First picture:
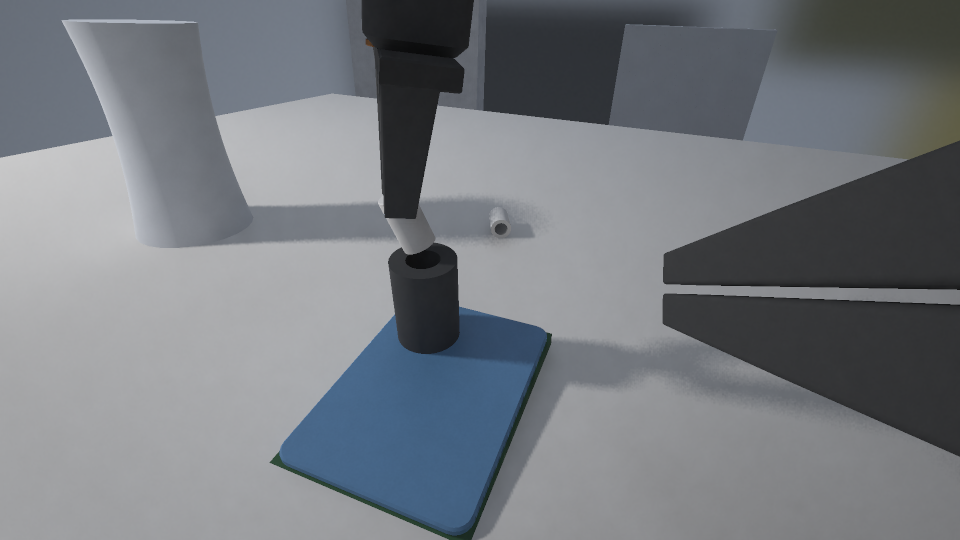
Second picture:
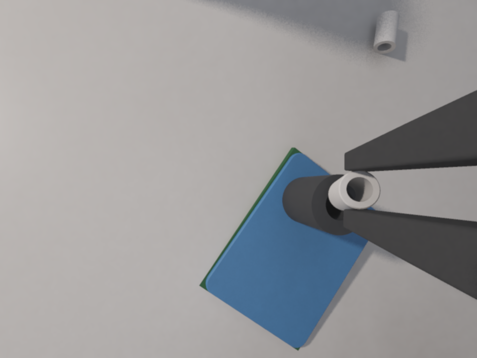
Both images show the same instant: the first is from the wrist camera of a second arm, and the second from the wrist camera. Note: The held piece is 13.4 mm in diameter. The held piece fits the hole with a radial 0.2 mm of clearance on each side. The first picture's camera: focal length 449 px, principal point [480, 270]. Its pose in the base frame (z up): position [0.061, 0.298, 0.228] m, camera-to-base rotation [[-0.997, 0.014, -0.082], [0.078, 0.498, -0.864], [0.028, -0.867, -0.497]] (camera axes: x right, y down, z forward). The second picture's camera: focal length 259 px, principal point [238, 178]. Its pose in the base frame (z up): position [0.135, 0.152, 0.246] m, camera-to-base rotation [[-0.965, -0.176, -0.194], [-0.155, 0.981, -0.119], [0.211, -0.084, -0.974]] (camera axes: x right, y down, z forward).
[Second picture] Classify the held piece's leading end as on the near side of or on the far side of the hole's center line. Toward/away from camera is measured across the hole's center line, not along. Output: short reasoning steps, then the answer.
The second picture: tip at [344, 194], hole at [340, 204]
The first picture: tip at [419, 244], hole at [423, 259]
Let g be the gap along the axis, d the offset away from the second picture's camera, and s the offset downward in the second picture
s ≈ -4.5 mm
In the second picture it looks 1.4 mm out along the axis: 0.52 g + 0.85 d + 0.03 s = 1.4
In the first picture it looks 5.9 mm out along the axis: 0.85 g - 0.53 s = 5.9
Solving: g = 4.1 mm, d = -0.7 mm
Answer: near side
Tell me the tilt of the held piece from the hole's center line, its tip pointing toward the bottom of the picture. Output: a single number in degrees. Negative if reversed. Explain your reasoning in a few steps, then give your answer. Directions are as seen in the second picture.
Tip at [344, 194]
20 mm back along its center line: [357, 190]
If it were straight, that would be at [378, 196]
The difference has a component of 4.7 px toward the top of the picture
At about 2.88 px/mm, that's 4.7 / 2.88 = 1.6 mm
Its rear end leans asin(1.6 / 20) = 5° that way, so its tip points toward the bottom of the picture
Answer: 5
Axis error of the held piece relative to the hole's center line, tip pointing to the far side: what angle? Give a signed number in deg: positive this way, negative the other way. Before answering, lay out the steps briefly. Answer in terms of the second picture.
Tip at [344, 194]
20 mm back along its center line: [357, 190]
If it were straight, that would be at [378, 196]
The difference has a component of 18.3 px to the near side
At about 2.6 px/mm, that's 18.3 / 2.6 = 7.0 mm
Its rear end leans asin(7.0 / 20) = 20° that way, so its tip points to the far side
Answer: 20
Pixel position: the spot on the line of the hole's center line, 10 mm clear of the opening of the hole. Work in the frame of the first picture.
[421, 236]
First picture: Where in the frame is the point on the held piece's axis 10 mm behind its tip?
[408, 222]
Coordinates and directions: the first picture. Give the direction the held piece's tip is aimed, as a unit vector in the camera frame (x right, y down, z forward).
[0.36, 0.79, 0.49]
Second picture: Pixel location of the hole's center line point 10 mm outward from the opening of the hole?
[354, 206]
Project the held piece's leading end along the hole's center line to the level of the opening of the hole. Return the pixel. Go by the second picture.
[339, 194]
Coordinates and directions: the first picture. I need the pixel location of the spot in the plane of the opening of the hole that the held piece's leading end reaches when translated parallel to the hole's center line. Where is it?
[420, 253]
